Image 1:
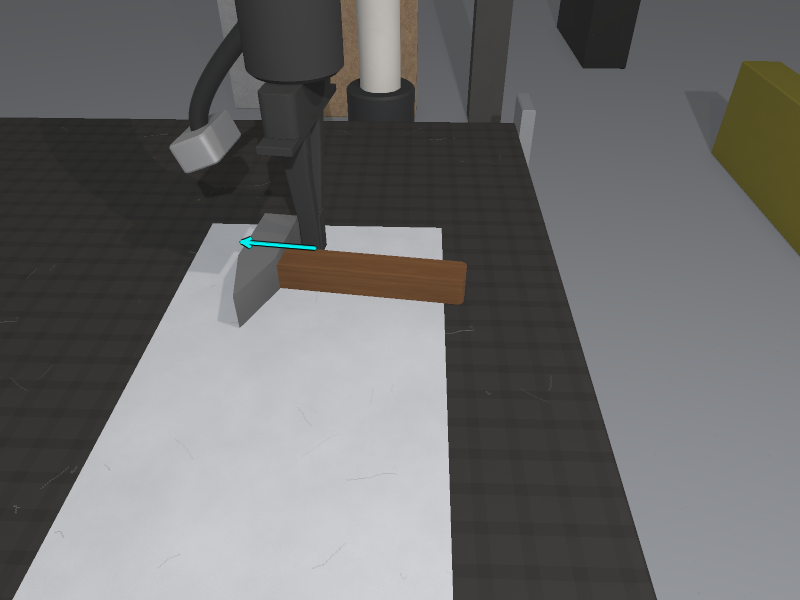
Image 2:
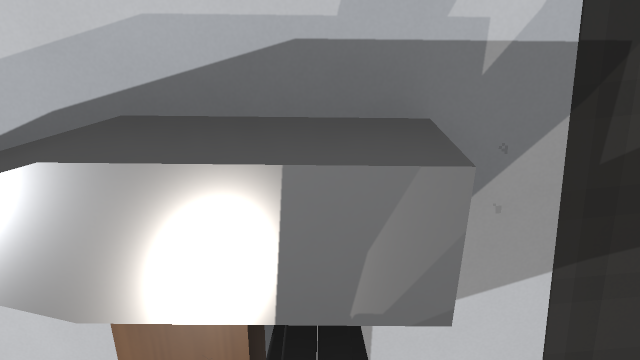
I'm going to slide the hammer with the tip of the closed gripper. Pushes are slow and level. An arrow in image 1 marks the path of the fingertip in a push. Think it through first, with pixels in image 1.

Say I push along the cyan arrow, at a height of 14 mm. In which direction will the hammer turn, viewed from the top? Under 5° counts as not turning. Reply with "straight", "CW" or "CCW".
Center of mass: [274, 260]
Path: [314, 248] to [242, 242]
Looking along the push, its line passes 23 mm right of the center of mass.
Pushing on the right turns it counterclockwise.
Answer: CCW
